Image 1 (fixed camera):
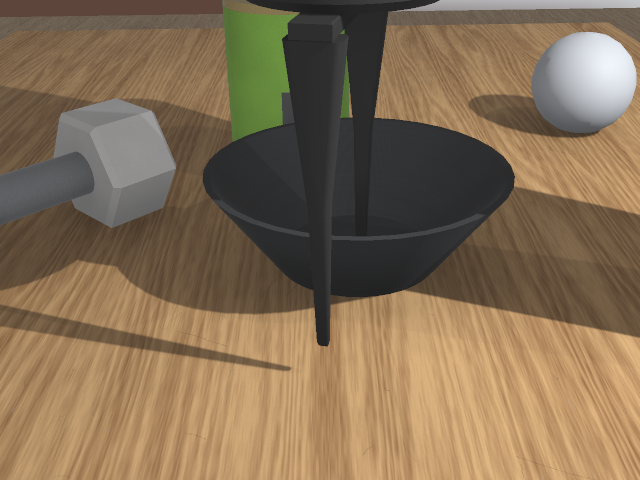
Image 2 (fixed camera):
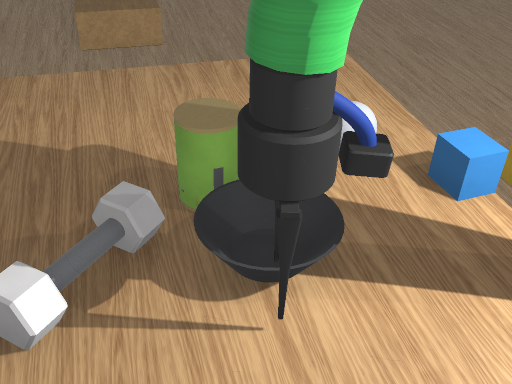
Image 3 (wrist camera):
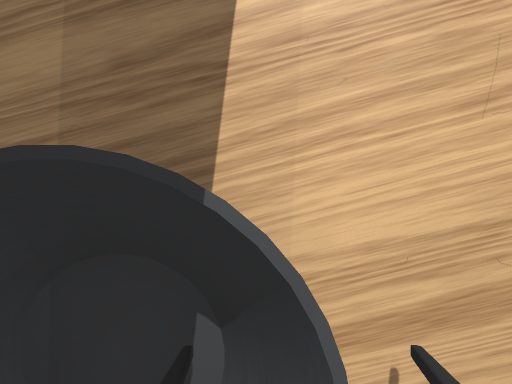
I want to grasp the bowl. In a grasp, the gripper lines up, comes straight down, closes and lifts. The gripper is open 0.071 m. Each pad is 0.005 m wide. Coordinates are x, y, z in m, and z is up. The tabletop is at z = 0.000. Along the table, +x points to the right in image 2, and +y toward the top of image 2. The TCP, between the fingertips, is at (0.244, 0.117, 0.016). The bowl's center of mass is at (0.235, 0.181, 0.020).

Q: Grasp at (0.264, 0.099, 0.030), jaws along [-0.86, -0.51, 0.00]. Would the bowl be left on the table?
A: Yes.
